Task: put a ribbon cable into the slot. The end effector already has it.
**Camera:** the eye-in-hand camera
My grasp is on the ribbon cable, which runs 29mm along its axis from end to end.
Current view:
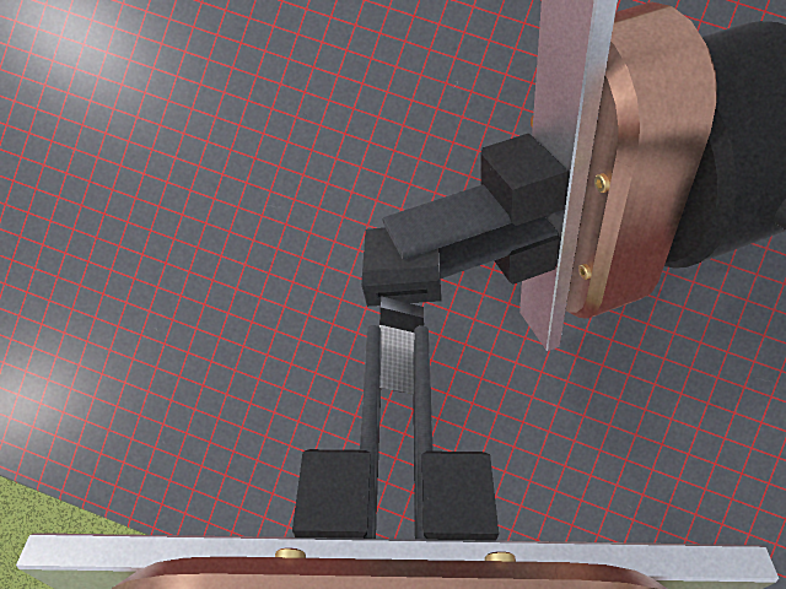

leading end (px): x=402, y=301
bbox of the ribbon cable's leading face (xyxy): [381, 296, 423, 307]
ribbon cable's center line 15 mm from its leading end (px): x=402, y=345
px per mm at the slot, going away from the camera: 2.4
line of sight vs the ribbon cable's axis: 49°
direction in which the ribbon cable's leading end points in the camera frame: [0.02, -0.74, 0.67]
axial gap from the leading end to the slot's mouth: 0.2 cm
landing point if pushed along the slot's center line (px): x=402, y=297
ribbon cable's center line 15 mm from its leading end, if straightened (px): x=402, y=345
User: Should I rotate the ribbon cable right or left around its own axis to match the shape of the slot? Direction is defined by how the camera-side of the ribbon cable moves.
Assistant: left
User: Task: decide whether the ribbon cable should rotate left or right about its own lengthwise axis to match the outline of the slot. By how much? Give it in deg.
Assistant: 27° left
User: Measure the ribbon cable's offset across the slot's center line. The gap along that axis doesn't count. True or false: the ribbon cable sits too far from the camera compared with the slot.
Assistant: True
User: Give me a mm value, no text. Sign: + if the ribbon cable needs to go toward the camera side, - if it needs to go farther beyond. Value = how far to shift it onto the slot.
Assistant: 2
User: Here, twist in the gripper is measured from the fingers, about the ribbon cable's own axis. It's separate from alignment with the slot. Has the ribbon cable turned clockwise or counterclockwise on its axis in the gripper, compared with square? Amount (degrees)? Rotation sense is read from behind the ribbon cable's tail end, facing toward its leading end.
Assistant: 20° clockwise
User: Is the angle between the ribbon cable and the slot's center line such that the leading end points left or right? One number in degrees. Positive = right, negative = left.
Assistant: 0
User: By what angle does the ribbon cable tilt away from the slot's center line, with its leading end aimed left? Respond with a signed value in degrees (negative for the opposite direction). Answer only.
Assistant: 0
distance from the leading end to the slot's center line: 0.2 cm
